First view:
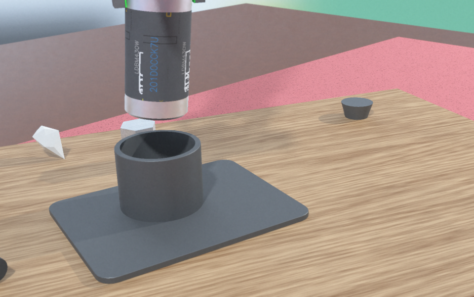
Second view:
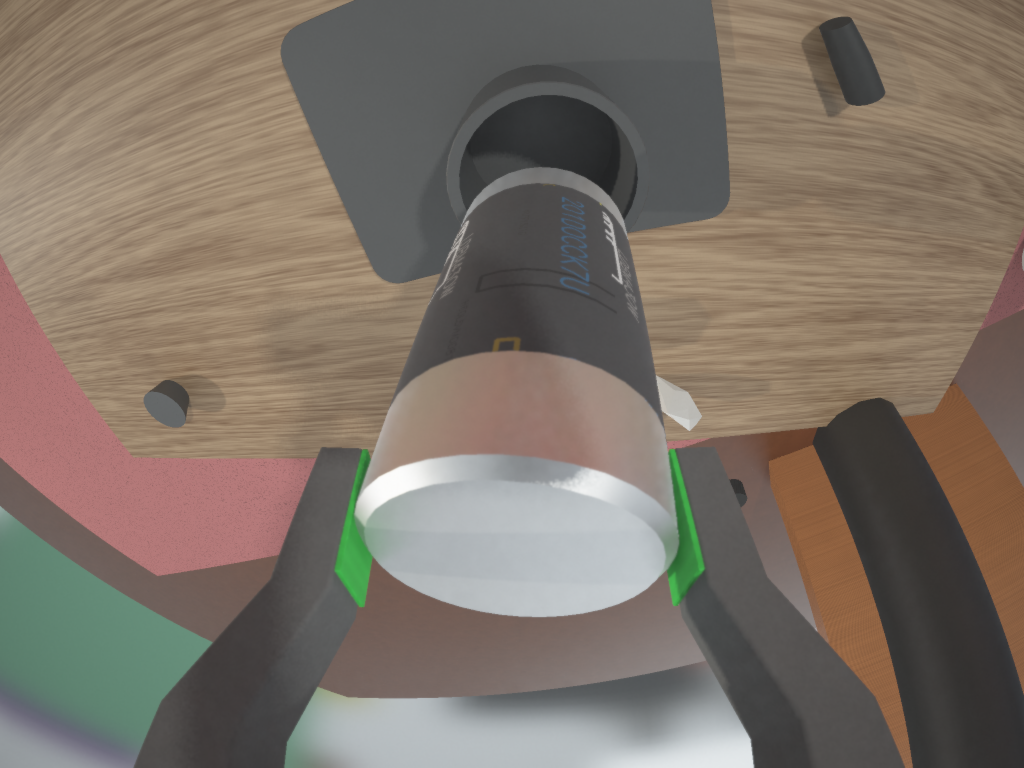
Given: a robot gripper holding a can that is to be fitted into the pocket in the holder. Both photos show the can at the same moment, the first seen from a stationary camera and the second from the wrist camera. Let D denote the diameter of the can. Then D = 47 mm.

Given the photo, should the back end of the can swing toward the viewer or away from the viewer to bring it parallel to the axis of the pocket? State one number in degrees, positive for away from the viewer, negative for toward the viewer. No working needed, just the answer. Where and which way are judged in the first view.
-1
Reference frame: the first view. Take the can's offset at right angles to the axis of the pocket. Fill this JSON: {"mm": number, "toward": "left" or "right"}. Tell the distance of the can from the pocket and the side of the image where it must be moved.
{"mm": 1, "toward": "left"}
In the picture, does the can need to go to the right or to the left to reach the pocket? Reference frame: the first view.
It needs to go to the left.
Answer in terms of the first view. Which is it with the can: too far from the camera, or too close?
Too far from the camera, 11 mm.
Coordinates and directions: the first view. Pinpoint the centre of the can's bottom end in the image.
[156, 111]
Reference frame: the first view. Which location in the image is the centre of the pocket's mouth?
[157, 144]
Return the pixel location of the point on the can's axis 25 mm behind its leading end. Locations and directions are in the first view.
[157, 79]
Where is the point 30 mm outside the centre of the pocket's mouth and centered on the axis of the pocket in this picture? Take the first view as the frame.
[154, 106]
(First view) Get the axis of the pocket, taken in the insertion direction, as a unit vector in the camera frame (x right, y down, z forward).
[0.02, 0.93, 0.37]
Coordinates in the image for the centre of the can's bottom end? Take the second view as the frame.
[544, 242]
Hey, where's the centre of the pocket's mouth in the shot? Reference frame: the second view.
[549, 181]
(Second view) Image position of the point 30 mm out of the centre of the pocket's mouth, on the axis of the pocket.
[556, 220]
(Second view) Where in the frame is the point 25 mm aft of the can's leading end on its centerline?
[540, 289]
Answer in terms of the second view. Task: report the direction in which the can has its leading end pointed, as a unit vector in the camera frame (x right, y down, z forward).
[0.09, -0.69, 0.72]
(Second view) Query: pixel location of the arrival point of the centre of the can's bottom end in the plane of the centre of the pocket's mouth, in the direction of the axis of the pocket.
[540, 212]
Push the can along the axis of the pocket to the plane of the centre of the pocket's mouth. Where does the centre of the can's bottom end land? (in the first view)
[158, 139]
